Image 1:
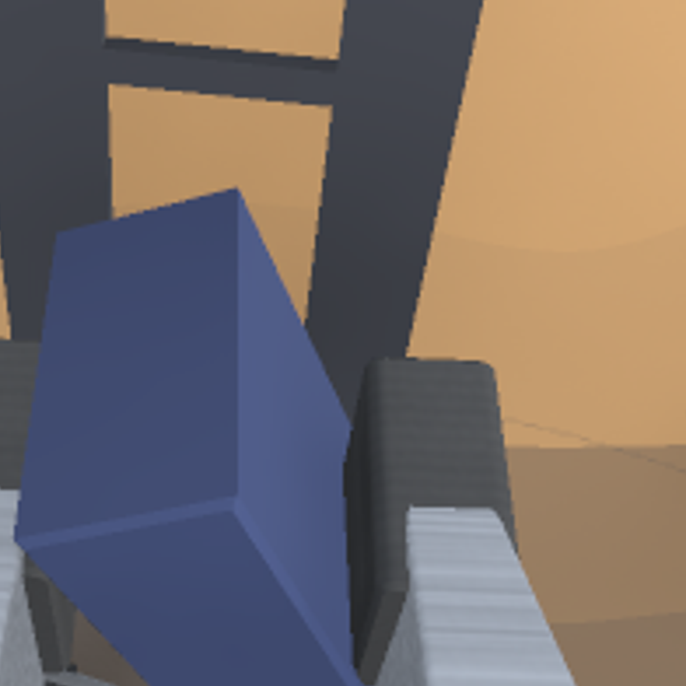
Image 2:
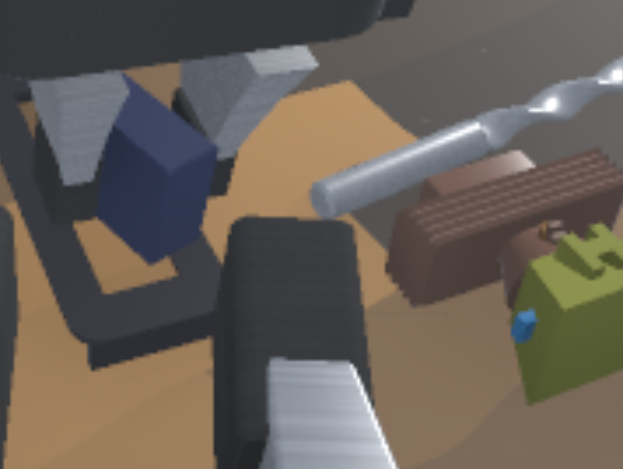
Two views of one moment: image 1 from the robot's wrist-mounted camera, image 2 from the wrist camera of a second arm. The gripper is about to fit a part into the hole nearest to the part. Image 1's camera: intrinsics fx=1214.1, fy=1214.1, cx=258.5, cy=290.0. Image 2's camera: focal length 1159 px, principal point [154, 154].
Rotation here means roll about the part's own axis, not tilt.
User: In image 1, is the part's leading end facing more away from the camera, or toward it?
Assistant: Away
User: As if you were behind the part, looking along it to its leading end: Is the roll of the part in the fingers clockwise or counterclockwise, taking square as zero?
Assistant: Counterclockwise
